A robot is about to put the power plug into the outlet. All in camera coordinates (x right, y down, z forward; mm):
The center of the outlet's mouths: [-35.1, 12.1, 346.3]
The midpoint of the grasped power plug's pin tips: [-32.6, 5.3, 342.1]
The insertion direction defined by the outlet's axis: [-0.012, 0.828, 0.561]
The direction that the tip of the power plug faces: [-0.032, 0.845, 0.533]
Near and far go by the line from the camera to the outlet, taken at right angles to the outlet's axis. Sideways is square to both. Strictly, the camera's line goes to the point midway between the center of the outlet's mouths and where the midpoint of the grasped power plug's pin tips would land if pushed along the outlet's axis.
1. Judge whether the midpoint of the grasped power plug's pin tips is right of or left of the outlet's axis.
Right
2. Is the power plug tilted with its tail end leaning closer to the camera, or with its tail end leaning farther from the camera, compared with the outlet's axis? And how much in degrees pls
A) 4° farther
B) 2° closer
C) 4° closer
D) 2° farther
D
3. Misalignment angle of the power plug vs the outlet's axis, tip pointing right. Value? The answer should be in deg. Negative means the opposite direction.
-1
